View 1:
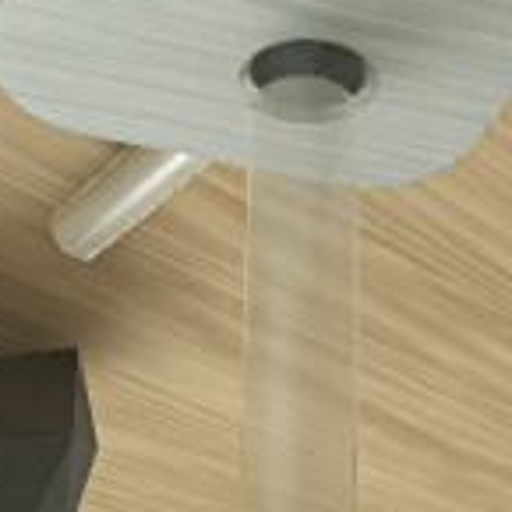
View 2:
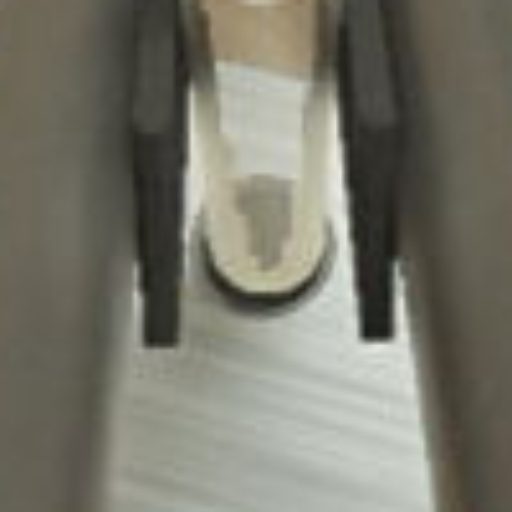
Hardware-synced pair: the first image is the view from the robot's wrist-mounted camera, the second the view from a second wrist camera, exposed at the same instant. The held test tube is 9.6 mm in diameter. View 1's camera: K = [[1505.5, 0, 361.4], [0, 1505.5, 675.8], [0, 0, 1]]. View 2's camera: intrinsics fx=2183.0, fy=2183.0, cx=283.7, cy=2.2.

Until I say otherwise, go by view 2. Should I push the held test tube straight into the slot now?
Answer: Yes. It's lined up and straight, so slide it straight in.
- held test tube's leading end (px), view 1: (304, 105)
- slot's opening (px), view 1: (308, 83)
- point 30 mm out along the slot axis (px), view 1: (305, 403)
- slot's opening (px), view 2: (262, 245)
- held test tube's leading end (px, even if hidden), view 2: (266, 239)
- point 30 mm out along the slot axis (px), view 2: (257, 134)
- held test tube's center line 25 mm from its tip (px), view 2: (264, 147)
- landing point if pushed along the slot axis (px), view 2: (267, 246)
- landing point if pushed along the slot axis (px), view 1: (304, 83)
